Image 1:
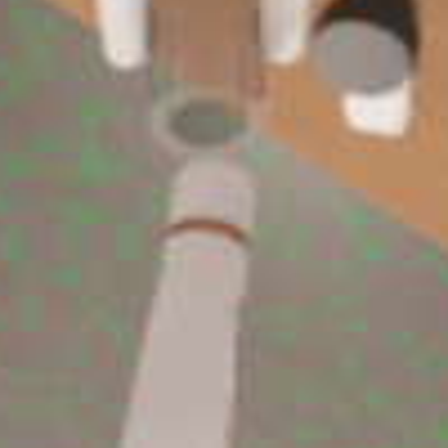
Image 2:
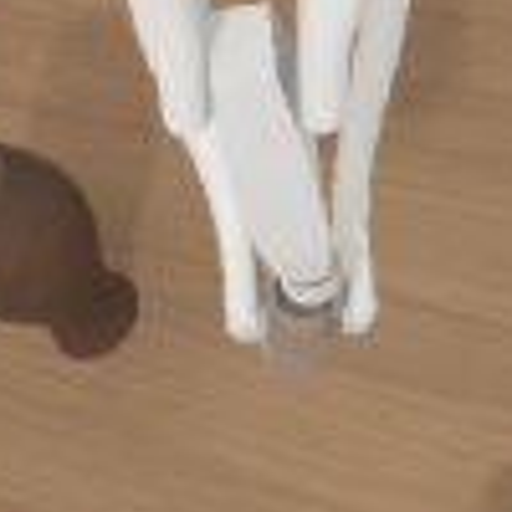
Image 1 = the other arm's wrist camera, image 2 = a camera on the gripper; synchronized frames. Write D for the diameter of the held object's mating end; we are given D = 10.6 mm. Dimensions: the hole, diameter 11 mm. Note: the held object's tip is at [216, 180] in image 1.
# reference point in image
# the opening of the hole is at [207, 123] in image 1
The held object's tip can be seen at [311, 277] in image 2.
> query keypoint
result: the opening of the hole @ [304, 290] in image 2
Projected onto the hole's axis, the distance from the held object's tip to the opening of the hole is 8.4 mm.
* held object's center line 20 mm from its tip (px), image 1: [196, 319]
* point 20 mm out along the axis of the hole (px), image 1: [210, 248]
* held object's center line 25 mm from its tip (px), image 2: [293, 219]
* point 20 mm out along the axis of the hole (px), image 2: [306, 238]
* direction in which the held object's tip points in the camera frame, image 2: [0.14, 0.48, 0.87]
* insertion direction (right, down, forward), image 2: [0.00, 0.55, 0.83]
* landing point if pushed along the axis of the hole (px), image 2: [310, 297]
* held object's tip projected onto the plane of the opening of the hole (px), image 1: [214, 130]

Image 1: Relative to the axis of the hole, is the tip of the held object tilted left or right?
right

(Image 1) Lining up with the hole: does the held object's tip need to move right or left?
left

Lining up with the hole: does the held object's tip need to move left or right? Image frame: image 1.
left

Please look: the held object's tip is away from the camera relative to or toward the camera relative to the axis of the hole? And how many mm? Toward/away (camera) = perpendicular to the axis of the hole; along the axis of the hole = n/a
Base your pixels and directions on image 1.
2 mm away

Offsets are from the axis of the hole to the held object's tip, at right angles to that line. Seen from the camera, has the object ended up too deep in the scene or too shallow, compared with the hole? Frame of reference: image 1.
Too deep

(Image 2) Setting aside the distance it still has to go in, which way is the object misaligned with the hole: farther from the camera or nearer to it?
Nearer

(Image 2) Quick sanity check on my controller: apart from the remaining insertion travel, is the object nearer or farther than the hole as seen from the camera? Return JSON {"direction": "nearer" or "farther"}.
{"direction": "nearer"}
